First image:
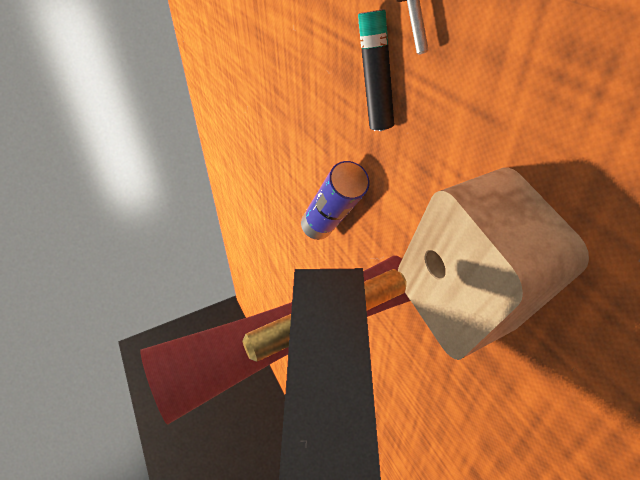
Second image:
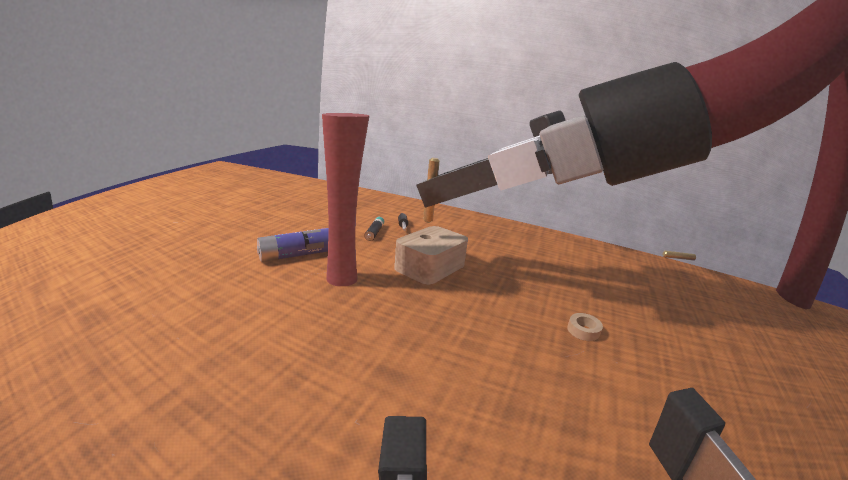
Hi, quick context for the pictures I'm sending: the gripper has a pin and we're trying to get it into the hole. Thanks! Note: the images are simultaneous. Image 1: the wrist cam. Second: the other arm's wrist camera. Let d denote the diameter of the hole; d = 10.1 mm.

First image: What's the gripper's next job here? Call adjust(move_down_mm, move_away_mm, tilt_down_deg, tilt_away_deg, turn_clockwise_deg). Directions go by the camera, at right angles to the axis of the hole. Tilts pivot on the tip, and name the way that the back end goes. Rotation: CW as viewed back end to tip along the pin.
adjust(0.0, 0.0, -1, 0, 0)
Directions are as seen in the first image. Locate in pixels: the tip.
(401, 279)
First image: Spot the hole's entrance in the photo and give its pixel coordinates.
(434, 264)
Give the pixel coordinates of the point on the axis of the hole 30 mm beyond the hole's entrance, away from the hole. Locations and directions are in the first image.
(358, 298)
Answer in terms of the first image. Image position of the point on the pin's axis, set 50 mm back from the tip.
(258, 344)
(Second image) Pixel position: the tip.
(427, 221)
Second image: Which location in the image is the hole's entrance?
(426, 236)
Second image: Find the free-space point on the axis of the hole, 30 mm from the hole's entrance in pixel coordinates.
(429, 202)
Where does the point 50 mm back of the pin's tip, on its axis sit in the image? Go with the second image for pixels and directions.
(434, 162)
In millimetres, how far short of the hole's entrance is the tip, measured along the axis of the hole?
13.6 mm
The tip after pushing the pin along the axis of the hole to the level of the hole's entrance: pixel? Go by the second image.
(426, 236)
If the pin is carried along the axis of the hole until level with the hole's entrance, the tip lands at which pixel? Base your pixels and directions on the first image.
(434, 264)
